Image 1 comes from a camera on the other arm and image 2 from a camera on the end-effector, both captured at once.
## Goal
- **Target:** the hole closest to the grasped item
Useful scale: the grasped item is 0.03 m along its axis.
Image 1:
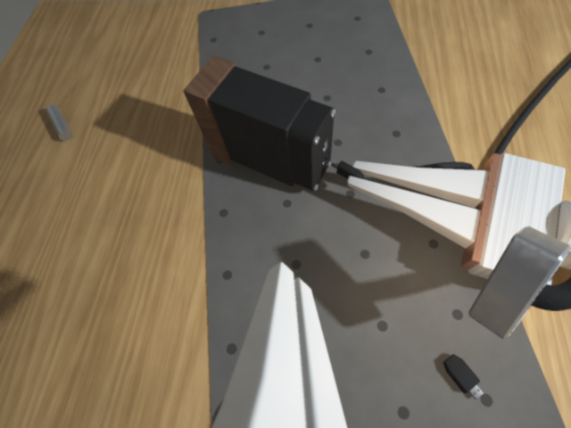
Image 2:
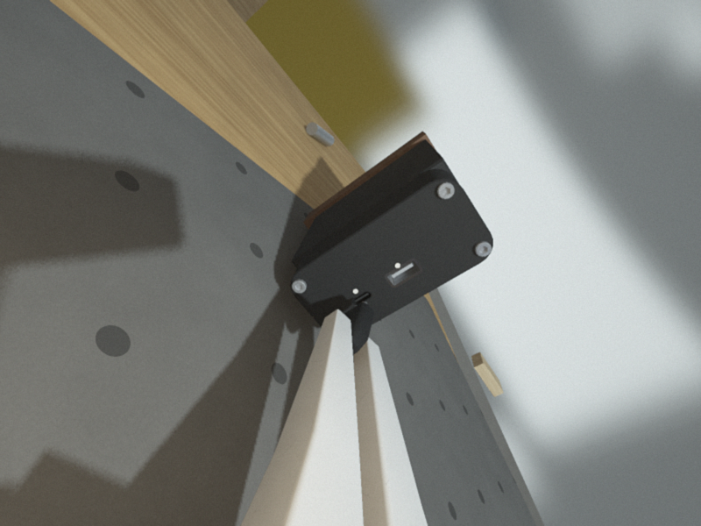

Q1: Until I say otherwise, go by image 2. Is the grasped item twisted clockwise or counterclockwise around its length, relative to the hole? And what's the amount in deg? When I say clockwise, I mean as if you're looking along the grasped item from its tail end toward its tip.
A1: 4° counterclockwise

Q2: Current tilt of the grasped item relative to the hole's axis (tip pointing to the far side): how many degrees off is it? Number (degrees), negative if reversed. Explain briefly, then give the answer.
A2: Tip at [359, 307]
10 mm back along its center line: [354, 320]
If it were straight, that would be at [357, 321]
The difference has a component of 0.6 px to the near side
At about 2.24 px/mm, that's 0.6 / 2.24 = 0.3 mm
Its tail end leans asin(0.3 / 10) = 2° that way, so its tip points to the far side
Final answer: 2

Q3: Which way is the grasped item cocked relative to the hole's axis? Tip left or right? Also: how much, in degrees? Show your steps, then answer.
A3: Tip at [359, 307]
10 mm back along its center line: [354, 320]
If it were straight, that would be at [357, 321]
The difference has a component of 2.8 px left
At about 2.65 px/mm, that's 2.8 / 2.65 = 1.1 mm
Its tail end leans asin(1.1 / 10) = 6° that way, so its tip points right
Final answer: 6° right

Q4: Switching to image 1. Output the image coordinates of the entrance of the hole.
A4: [325, 159]

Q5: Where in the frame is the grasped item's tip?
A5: [331, 162]

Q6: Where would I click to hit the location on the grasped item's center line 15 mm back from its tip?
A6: [346, 171]

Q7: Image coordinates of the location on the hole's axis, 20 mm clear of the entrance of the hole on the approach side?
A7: [346, 168]

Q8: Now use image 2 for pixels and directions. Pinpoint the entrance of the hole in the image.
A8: [361, 298]

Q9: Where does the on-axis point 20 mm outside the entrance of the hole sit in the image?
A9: [358, 325]

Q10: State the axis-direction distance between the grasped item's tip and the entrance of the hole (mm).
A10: 6.5

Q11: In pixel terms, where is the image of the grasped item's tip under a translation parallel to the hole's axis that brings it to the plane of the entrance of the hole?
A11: [359, 299]

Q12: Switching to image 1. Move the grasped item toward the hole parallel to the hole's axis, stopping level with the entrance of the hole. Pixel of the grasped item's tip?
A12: [325, 160]
